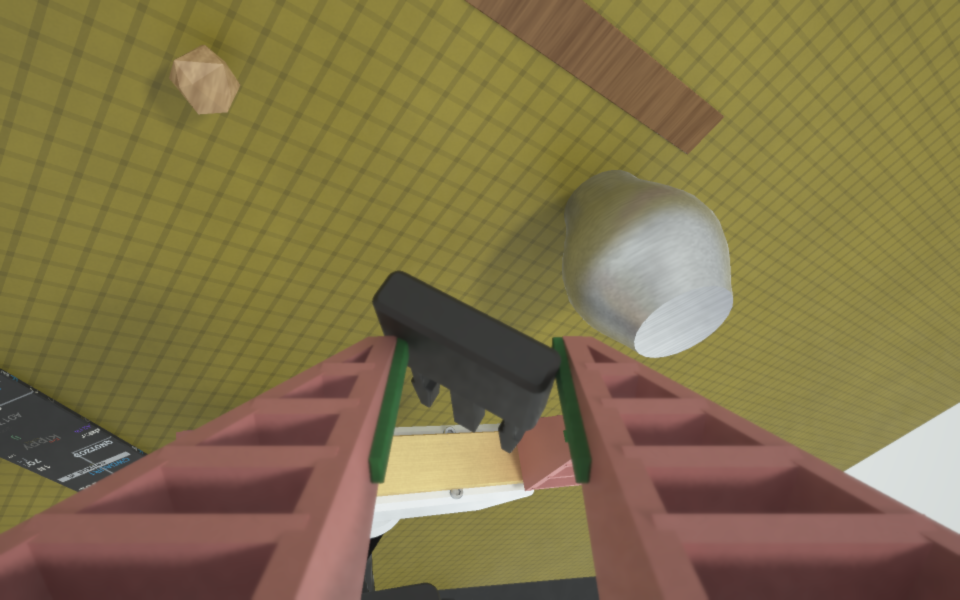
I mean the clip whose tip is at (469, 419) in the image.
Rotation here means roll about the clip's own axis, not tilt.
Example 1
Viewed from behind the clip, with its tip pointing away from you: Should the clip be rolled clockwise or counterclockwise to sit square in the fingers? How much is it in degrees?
30° counterclockwise
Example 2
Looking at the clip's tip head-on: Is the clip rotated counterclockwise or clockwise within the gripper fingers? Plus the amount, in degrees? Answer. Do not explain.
30° counterclockwise
